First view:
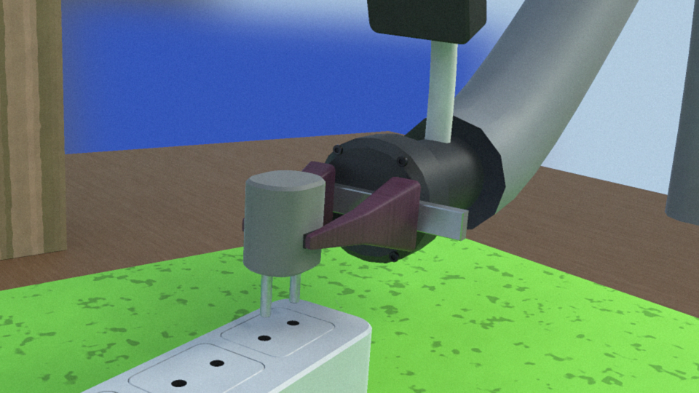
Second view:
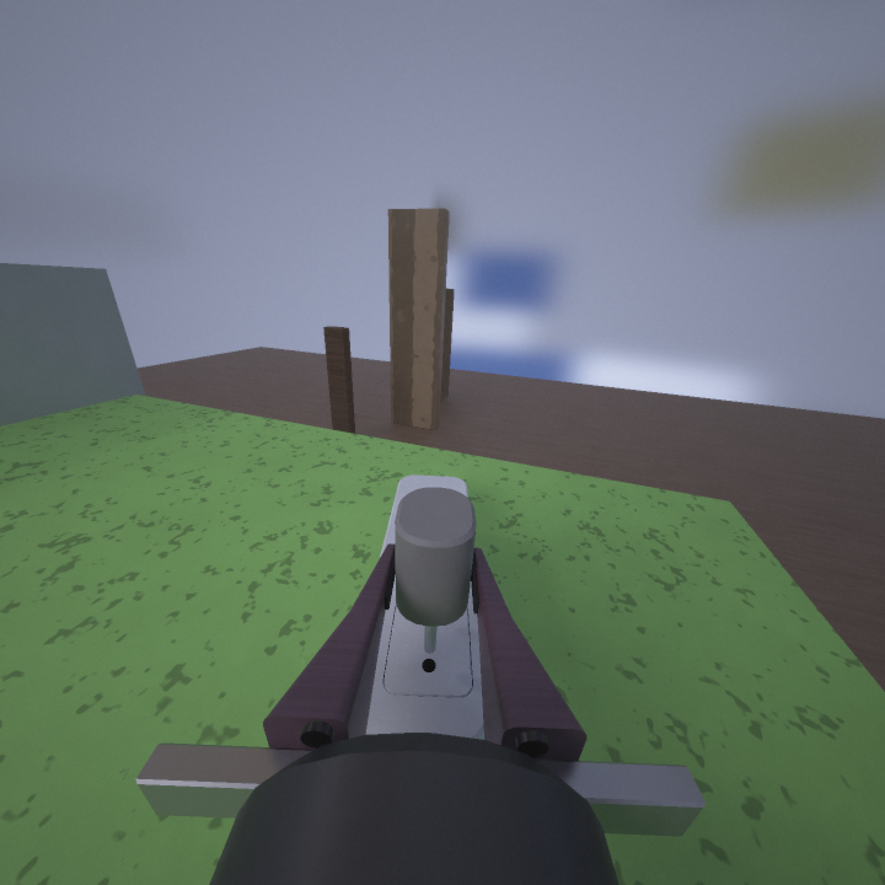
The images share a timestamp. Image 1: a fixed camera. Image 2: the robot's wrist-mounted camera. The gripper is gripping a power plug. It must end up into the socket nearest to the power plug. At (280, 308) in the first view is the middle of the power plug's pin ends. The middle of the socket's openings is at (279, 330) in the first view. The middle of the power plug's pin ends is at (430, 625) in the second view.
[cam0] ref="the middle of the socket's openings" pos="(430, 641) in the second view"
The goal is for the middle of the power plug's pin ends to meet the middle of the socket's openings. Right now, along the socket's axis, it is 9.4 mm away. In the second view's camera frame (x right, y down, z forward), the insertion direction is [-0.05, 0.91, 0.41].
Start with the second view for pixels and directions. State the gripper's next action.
It's lined up and straight, so push it straight in.
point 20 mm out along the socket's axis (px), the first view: (281, 283)
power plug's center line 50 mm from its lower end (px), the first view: (285, 187)
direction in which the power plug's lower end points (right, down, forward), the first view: [-0.07, 0.97, 0.23]
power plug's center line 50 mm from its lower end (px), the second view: (435, 520)
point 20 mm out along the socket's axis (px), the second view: (431, 605)
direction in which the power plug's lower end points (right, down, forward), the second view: [-0.05, 0.91, 0.41]
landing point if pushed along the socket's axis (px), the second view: (430, 641)
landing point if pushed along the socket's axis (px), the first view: (279, 330)
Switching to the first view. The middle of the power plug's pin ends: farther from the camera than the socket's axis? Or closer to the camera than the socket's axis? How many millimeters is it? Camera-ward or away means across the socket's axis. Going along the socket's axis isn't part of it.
0 mm
